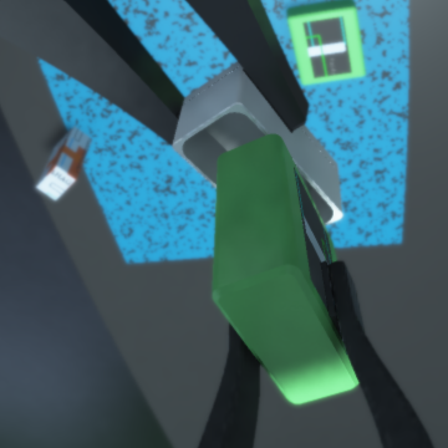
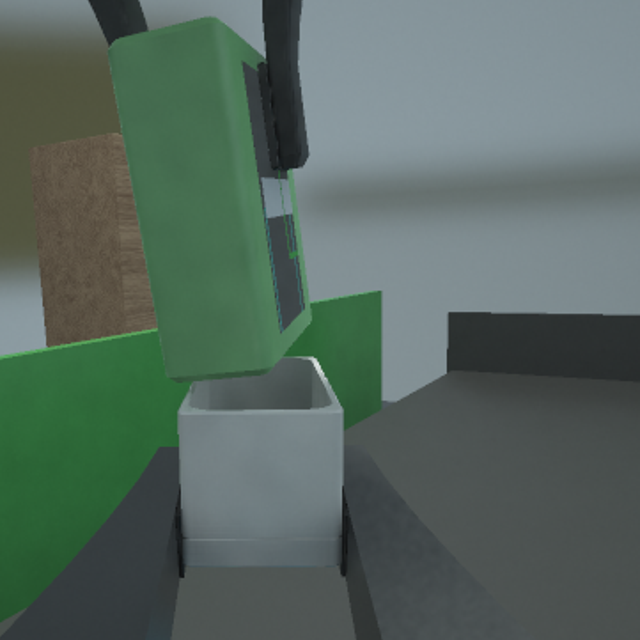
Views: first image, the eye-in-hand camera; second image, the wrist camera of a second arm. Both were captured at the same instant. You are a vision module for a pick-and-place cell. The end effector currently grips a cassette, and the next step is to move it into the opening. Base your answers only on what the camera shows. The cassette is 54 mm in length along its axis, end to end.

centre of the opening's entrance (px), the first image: (261, 182)
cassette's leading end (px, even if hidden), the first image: (279, 203)
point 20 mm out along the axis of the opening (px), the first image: (258, 231)
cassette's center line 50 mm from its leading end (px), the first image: (292, 334)
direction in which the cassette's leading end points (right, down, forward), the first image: [0.00, -0.69, 0.73]
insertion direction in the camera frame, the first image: [0.07, -0.77, 0.64]
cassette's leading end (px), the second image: (249, 350)
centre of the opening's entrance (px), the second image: (259, 379)
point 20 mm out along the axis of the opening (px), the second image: (258, 271)
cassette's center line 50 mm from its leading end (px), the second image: (208, 80)
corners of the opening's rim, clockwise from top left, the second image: (208, 359), (310, 357), (335, 408), (185, 410)
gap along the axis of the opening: 4.6 mm
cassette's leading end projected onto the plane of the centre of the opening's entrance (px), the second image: (249, 373)
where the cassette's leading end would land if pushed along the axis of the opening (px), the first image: (279, 192)
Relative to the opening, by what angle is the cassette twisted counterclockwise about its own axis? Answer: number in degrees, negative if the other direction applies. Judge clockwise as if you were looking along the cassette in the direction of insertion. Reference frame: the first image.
-13
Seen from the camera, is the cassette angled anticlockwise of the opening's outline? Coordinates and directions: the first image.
No
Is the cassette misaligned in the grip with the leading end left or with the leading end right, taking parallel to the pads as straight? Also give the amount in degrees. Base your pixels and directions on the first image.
0 degrees
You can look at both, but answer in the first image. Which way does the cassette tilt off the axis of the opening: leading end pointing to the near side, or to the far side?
far side
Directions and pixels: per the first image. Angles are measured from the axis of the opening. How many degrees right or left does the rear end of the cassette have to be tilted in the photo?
4° left.
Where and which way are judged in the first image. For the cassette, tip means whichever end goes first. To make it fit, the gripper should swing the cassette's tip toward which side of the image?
Right
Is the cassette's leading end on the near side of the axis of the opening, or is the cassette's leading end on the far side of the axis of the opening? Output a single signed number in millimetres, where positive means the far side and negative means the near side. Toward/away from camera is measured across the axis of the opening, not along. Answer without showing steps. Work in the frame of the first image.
+3.6
